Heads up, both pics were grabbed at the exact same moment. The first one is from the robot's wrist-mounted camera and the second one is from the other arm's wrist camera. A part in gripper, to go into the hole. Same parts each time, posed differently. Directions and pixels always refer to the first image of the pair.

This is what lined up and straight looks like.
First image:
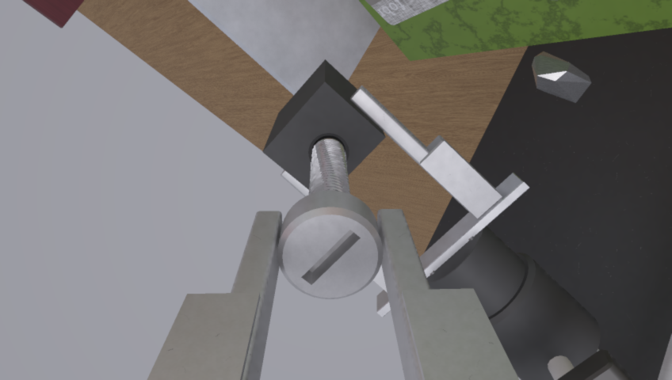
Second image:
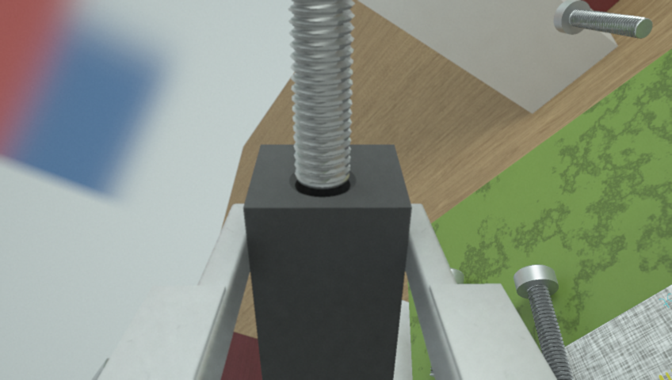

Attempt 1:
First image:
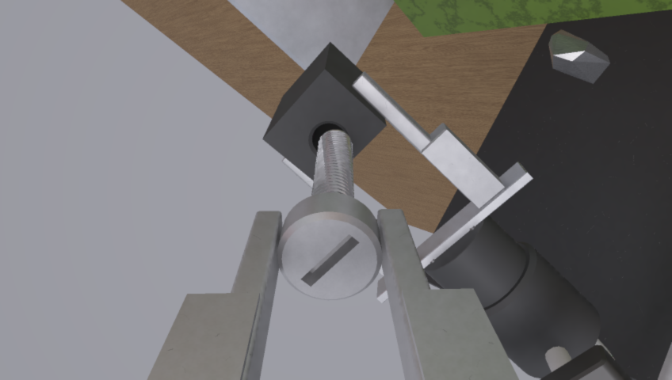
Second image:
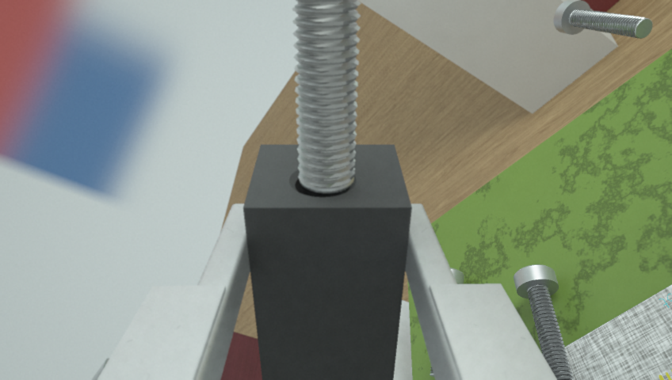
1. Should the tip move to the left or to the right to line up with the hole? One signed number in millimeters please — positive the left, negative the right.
4.1

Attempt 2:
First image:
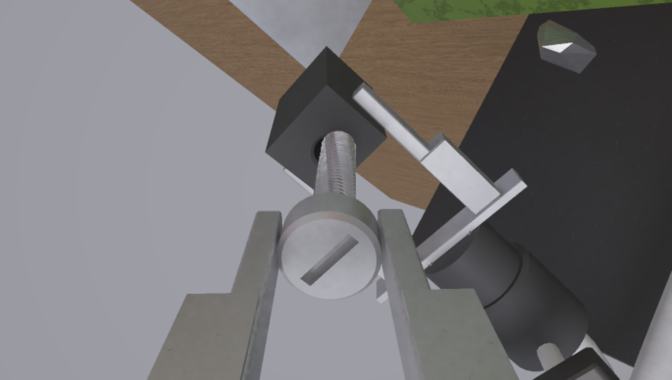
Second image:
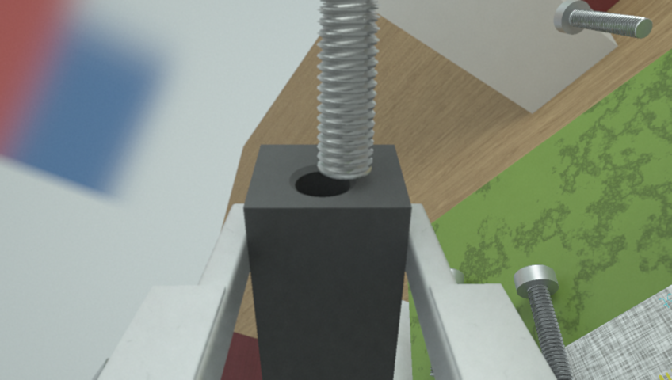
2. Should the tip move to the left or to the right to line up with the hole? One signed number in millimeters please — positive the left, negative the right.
5.1

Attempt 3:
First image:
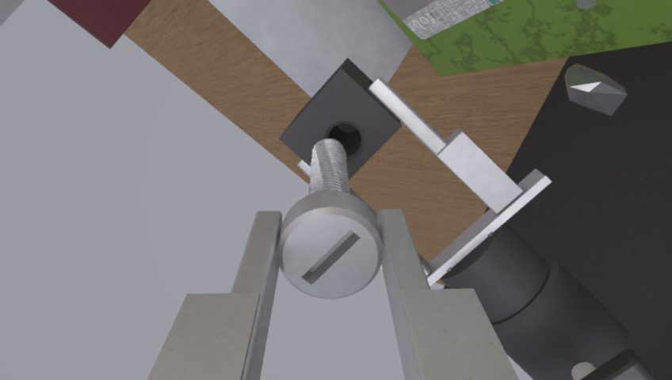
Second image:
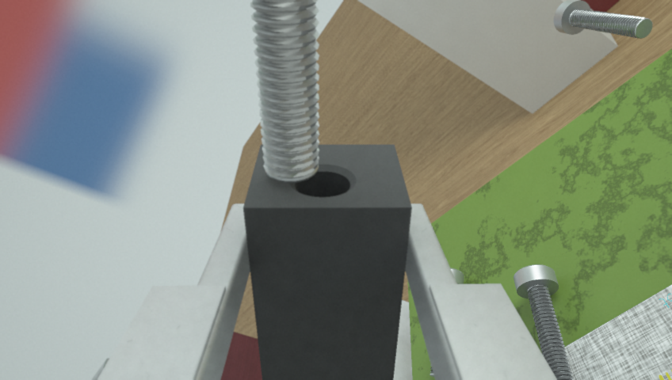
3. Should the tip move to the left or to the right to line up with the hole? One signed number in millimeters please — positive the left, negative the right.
-9.0
